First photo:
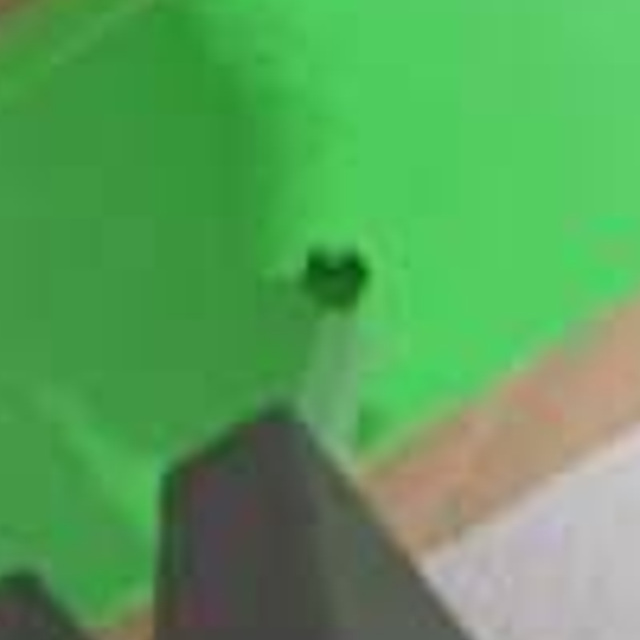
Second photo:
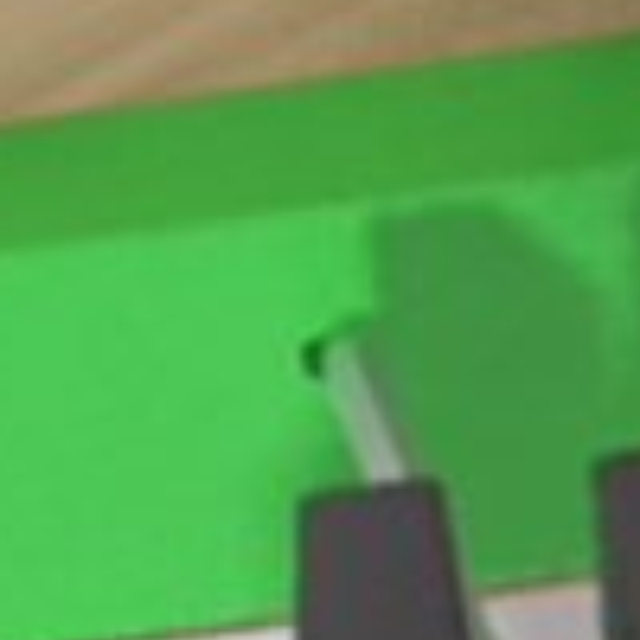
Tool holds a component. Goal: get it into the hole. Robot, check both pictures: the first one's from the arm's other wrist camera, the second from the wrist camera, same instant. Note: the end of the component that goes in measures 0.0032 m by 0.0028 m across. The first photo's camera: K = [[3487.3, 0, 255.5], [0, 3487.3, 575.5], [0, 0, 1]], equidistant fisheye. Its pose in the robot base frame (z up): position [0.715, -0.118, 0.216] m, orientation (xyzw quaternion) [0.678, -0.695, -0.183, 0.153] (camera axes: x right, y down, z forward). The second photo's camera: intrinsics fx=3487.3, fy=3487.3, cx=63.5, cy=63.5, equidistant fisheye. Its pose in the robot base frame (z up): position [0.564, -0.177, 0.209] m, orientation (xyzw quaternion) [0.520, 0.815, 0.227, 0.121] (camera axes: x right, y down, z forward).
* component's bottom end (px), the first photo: [343, 338]
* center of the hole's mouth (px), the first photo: [335, 276]
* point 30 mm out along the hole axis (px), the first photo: [324, 557]
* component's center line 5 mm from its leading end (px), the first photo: [331, 385]
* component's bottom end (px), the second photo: [349, 357]
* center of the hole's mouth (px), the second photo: [332, 356]
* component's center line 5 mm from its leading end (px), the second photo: [371, 412]
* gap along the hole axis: 3 mm
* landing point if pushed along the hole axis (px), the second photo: [343, 325]
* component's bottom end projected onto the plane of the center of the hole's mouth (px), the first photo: [344, 313]
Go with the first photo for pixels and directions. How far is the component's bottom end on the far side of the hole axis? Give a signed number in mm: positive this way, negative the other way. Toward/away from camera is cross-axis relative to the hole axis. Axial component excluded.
+2
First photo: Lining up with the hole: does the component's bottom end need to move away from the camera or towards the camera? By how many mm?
towards, 2 mm
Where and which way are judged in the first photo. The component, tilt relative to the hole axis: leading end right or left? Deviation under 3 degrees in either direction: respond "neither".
right
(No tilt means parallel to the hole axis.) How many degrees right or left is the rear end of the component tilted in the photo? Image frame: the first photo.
6° left.
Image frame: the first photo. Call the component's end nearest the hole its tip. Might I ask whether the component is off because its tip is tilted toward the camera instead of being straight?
Yes
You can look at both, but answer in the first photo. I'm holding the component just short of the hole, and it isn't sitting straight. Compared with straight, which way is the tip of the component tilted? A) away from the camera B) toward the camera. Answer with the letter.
B
